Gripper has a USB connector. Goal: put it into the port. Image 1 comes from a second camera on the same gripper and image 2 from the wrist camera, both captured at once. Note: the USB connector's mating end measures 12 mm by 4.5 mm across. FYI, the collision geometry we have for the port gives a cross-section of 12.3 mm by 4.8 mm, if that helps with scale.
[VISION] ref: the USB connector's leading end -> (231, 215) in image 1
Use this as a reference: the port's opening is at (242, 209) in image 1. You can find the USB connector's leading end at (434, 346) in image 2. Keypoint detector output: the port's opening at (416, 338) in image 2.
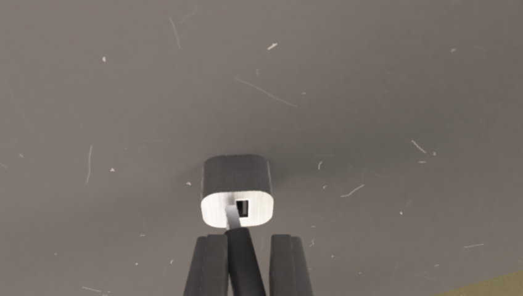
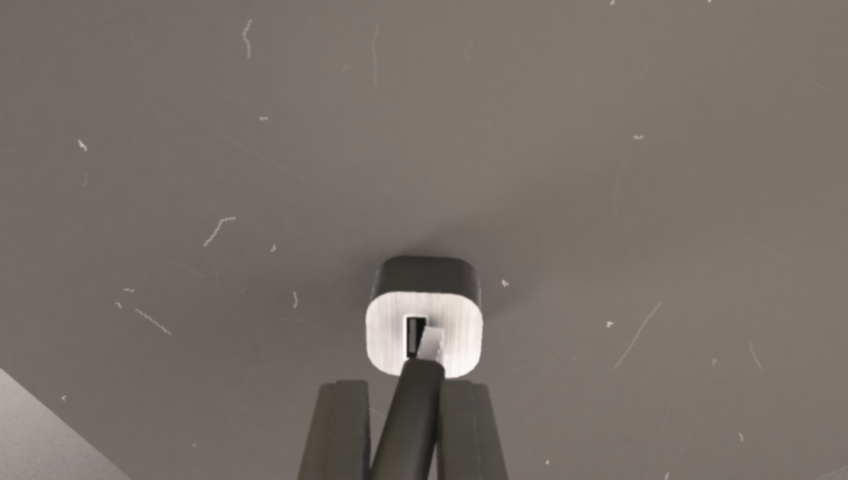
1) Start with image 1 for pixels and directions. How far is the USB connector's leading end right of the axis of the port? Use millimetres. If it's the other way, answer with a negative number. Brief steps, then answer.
Leading end at (231, 215), port at (242, 209)
Gap along the axis ≈ 2.7 mm
Pushed straight in, it lands at (230, 209)
Its miss has a component of 11.7 px left
Scale that way ≈ 2.57 px/mm
Offset = 11.7 / 2.57 = 4.6 mm
Answer: -4.6
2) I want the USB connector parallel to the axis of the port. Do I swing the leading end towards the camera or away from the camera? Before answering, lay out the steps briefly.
Leading end at (231, 215)
30 mm back along its center line: (246, 284)
If it were straight, that would be at (233, 292)
The difference has a component of 4.8 px towards the camera
At about 1.23 px/mm, that's 4.8 / 1.23 = 3.9 mm
Its rear end leans asin(3.9 / 30) = 7° that way, so its leading end points away from the camera
Answer: towards
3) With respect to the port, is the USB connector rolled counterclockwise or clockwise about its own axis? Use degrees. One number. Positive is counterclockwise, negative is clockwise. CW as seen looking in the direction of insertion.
0
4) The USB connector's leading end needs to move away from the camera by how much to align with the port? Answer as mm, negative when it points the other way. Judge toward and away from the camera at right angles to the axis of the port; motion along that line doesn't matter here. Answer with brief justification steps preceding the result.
Image 1: leading end at (231, 215), port at (242, 209)
Image 2: leading end at (434, 346), port at (416, 338)
Let g be the gap along the axis, d the offset away from image 1's camera, and s the offset to the right in image 1
s ≈ -4.6 mm
In image 1 it looks 2.2 mm out along the axis: 0.83 g + 0.56 d + 0.01 s = 2.2
In image 2 it looks 1.4 mm out along the axis: 0.58 g - 0.81 d + 0.06 s = 1.4
Solving: g = 2.8 mm, d = -0.1 mm
Answer: 0.1
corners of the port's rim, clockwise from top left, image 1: (235, 200), (248, 199), (248, 217), (236, 218)
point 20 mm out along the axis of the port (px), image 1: (245, 256)
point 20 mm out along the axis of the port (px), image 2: (410, 392)
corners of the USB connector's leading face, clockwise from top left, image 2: (425, 325), (444, 328), (443, 365), (425, 362)
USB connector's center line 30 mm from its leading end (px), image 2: (407, 449)
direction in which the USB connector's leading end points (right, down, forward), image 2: [0.19, -0.56, 0.81]
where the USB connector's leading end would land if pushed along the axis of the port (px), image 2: (434, 339)
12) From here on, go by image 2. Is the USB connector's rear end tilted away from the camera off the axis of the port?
yes
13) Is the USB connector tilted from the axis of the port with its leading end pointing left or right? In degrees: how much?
right, 8°
